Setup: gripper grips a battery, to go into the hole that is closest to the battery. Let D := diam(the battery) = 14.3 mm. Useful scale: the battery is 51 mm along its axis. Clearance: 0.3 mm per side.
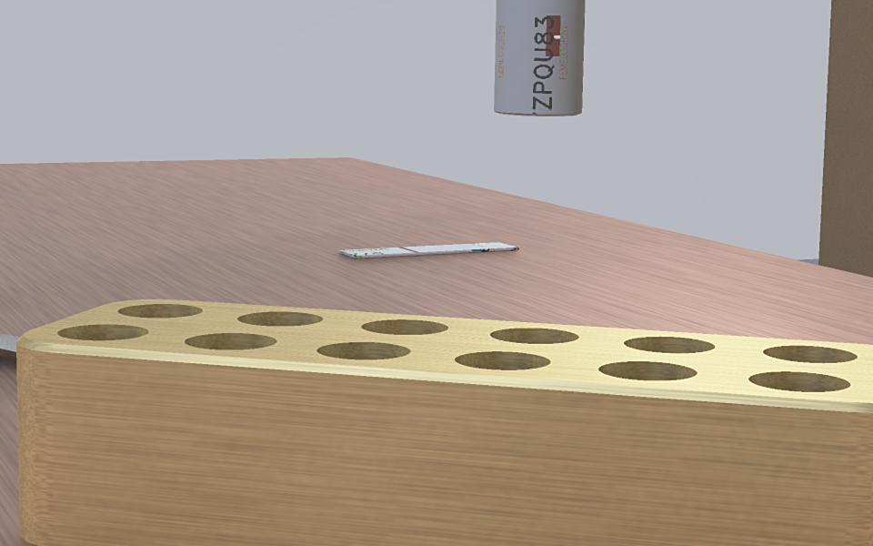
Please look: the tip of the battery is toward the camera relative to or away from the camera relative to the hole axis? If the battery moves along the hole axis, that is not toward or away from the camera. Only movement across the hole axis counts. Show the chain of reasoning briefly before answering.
Bottom at (537, 114), hole at (534, 335)
Gap along the axis ≈ 37.1 mm
Pushed straight in, it lands at (532, 339)
Its miss has a component of 3.8 px toward the camera
Scale that way ≈ 1.09 px/mm
Offset = 3.8 / 1.09 = 3.5 mm
Answer: toward
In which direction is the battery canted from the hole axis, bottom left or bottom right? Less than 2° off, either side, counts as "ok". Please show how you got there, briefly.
Bottom at (537, 114)
10 mm back along its center line: (539, 51)
If it were straight, that would be at (539, 51)
The difference has a component of 0.0 px left
At about 6.21 px/mm, that's 0.0 / 6.21 = 0.0 mm
Its tail end leans asin(0.0 / 10) = 0° that way
Answer: ok
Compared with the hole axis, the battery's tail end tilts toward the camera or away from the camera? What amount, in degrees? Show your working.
If it were straight, the battery would be seen about 87° from end-on
It's seen about 87° from end-on
Its tail end leans 87 - 87 = 0°
Answer: 0°
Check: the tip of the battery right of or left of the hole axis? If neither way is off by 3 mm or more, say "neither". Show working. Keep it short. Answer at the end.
Bottom at (537, 114), hole at (534, 335)
Gap along the axis ≈ 37.1 mm
Pushed straight in, it lands at (532, 339)
Its miss has a component of 2.3 px left
Scale that way ≈ 6.03 px/mm
Offset = 2.3 / 6.03 = 0.4 mm
Answer: neither
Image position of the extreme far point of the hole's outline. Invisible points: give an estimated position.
(534, 327)
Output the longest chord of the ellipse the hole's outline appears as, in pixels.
89 px
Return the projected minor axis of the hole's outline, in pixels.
16 px
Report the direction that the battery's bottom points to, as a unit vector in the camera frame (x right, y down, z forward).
[-0.02, 0.99, 0.15]
